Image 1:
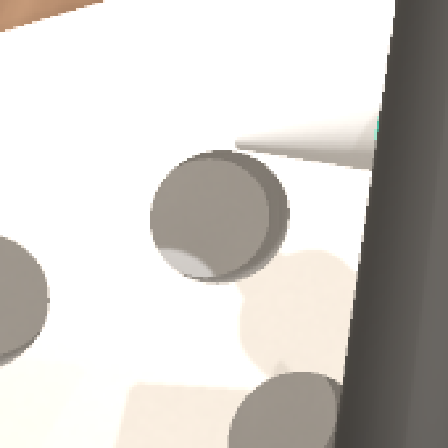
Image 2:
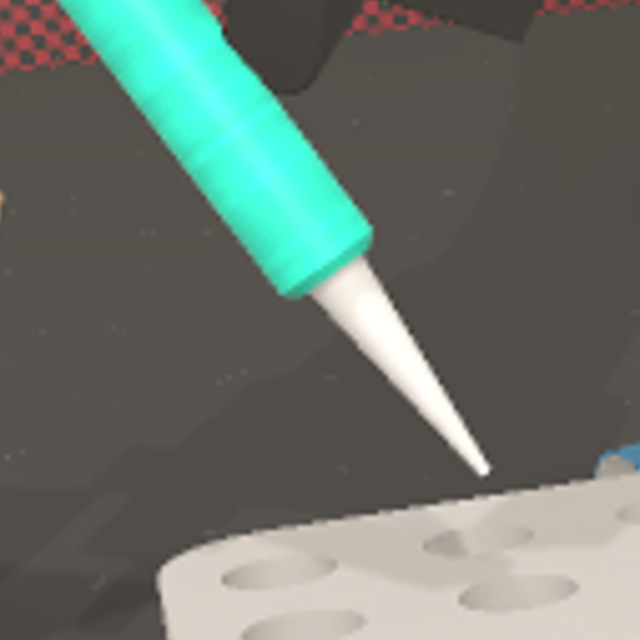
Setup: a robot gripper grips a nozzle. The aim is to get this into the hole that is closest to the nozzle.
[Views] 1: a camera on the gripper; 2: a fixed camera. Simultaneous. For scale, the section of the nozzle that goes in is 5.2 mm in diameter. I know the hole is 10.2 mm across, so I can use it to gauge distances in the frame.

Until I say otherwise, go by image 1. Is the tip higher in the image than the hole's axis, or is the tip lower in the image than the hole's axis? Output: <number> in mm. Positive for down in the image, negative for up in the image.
-5.2
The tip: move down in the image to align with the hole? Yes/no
Yes
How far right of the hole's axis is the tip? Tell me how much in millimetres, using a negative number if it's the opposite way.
+0.5
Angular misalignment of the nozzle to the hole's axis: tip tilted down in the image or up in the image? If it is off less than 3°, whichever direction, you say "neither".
neither
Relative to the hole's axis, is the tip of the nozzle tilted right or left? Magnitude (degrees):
31° left
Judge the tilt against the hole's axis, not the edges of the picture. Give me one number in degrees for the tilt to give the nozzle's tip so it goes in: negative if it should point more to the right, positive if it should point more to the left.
-31°
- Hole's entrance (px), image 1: [220, 216]
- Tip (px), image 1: [240, 142]
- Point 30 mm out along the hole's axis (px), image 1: [247, 214]
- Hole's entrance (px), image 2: [518, 592]
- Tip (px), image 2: [485, 473]
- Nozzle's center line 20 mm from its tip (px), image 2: [335, 272]
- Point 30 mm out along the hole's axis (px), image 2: [477, 242]
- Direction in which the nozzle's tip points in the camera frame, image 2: [0.58, 0.80, 0.18]
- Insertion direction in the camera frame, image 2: [0.08, 0.96, 0.27]
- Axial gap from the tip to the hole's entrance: 12.0 mm
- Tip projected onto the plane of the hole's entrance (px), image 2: [502, 612]
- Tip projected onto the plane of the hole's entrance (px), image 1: [230, 148]
